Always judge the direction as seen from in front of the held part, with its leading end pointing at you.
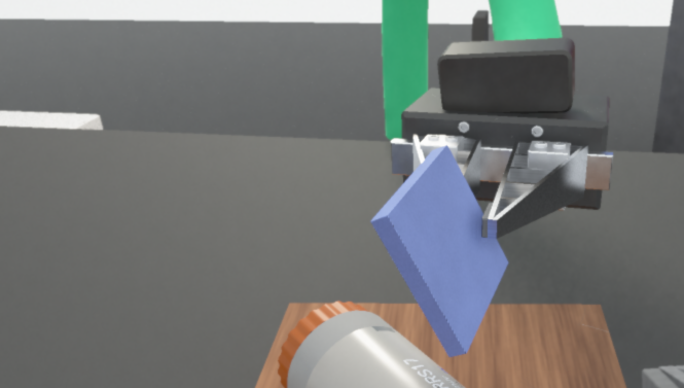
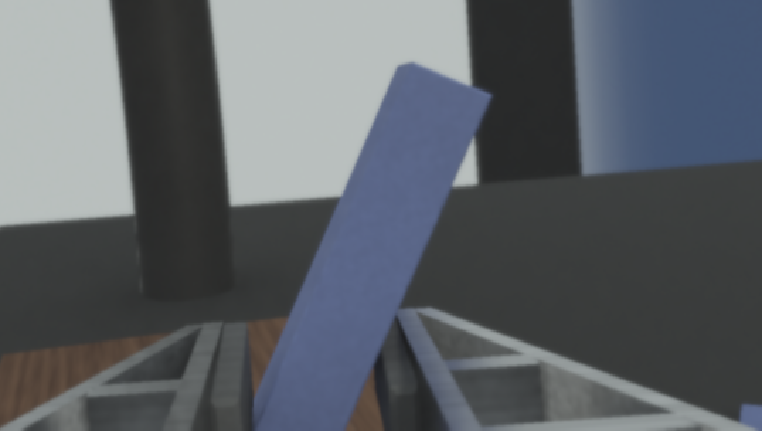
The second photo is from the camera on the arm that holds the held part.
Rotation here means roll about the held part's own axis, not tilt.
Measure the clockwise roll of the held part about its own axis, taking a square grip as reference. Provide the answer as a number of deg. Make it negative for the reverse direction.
-27
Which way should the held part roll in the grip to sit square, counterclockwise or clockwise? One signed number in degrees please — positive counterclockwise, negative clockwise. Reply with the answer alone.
-27
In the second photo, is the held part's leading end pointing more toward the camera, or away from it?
Away
